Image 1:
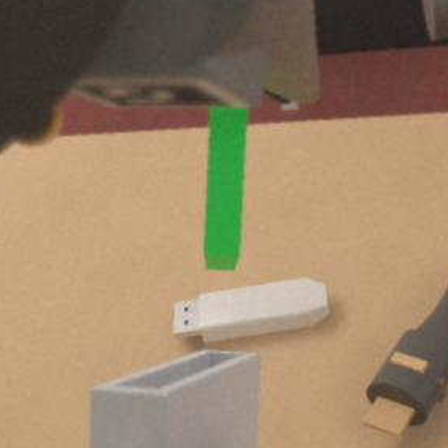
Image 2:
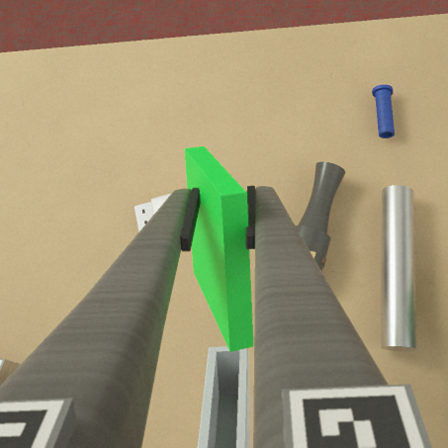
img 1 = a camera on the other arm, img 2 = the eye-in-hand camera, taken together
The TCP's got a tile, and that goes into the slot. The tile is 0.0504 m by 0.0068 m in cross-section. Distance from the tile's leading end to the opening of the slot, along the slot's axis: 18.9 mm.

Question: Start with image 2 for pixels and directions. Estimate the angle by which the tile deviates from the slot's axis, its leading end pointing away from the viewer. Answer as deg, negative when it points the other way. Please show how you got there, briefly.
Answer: If it were straight, the tile would be seen about 55° from end-on
It's seen about 60° from end-on
Its tail end leans 60 - 55 = 5° away from the viewer, so its leading end points toward the viewer
Answer: -5
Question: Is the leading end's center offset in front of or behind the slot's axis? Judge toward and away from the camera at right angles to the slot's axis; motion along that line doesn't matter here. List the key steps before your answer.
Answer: Image 2: leading end at (220, 305), slot at (224, 411)
Image 1: leading end at (221, 263), slot at (187, 367)
Let g be the gap along the axis, d the offset away from image 2's camera, and s the offset to the right in image 2
s ≈ 0.8 mm
In image 2 it looks 30.3 mm out along the axis: 0.72 g + 0.7 d = 30.3
In image 1 it looks 21.9 mm out along the axis: 0.99 g + 0.14 d - 0.03 s = 21.9
Solving: g = 18.8 mm, d = 24.0 mm
Answer: Behind
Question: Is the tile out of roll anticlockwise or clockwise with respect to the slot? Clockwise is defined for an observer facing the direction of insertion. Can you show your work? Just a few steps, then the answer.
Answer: Across its leading end, its midline runs from (209, 307) to (230, 303)
Matched to the slot, that would run from (209, 306) to (230, 305)
So it's rolled about 17° anticlockwise
Answer: Anticlockwise
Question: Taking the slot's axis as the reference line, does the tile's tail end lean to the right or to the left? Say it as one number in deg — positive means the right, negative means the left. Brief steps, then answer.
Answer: Leading end at (220, 305)
30 mm back along its center line: (214, 216)
If it were straight, that would be at (214, 220)
The difference has a component of 0.1 px to the right
At about 3.38 px/mm, that's 0.1 / 3.38 = 0.0 mm
Its tail end leans asin(0.0 / 30) = 0° that way
Answer: 0
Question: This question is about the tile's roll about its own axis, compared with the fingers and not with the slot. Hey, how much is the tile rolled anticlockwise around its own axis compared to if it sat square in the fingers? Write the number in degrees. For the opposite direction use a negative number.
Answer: 17
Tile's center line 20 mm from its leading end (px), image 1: (225, 167)
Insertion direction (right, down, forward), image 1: [-0.03, 0.99, 0.15]
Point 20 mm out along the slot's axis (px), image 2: (220, 354)
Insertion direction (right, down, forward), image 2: [0.02, 0.94, 0.35]
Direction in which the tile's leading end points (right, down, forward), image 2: [0.03, 0.96, 0.26]
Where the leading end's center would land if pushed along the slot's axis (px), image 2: (223, 354)
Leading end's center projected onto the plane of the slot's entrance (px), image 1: (218, 353)
